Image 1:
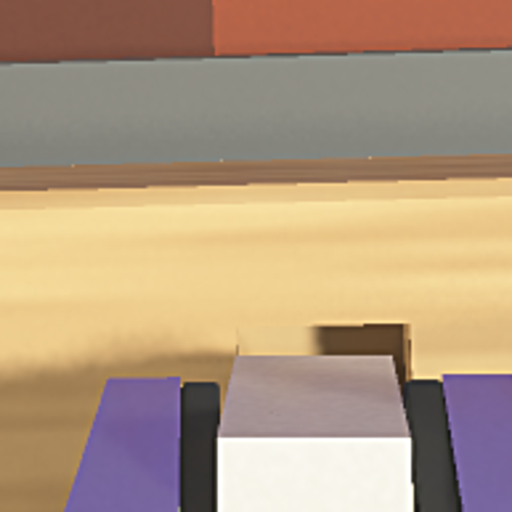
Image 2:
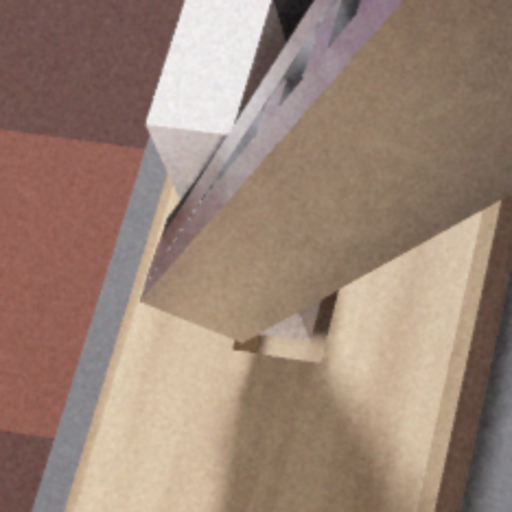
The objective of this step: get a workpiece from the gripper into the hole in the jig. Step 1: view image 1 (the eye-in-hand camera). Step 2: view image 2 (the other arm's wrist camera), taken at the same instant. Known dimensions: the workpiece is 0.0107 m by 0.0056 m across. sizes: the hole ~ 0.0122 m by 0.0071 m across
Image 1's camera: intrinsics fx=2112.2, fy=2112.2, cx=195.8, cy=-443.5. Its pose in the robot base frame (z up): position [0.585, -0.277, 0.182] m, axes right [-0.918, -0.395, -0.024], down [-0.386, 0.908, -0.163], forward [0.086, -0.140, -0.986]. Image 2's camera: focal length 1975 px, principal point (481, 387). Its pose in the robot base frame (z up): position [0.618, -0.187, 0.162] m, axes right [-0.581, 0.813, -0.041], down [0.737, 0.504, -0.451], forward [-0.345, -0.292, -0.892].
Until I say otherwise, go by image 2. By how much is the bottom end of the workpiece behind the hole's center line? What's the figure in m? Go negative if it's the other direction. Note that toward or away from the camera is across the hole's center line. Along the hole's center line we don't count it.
-0.001
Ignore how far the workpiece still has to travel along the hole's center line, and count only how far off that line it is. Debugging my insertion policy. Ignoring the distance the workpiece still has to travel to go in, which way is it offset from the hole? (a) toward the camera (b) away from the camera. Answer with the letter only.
a
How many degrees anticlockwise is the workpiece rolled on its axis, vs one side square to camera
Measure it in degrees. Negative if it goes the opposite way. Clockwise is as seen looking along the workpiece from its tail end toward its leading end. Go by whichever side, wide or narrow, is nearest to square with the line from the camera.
-32
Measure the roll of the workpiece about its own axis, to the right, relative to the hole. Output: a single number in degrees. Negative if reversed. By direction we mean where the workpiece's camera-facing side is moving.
-1
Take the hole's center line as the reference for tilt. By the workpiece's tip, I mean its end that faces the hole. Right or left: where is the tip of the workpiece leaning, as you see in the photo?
right
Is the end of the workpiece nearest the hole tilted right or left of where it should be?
right
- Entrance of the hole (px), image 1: (325, 378)
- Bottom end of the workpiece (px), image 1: (314, 399)
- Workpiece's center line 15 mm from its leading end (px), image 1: (314, 442)
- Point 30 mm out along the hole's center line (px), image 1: (344, 496)
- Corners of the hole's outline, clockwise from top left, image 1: (236, 327), (409, 323), (414, 429), (239, 433)
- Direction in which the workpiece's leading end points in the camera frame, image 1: [0.05, 0.21, 0.98]
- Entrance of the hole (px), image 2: (293, 289)
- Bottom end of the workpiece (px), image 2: (291, 274)
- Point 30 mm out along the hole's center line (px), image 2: (235, 62)
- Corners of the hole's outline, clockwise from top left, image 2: (268, 218), (354, 230), (320, 363), (231, 349)
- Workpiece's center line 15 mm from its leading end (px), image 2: (252, 171)
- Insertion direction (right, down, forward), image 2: [0.04, 0.45, 0.89]
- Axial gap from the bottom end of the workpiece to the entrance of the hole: 0.004 m
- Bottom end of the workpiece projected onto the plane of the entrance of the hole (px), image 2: (297, 299)
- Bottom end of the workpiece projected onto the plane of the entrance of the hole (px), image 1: (312, 386)
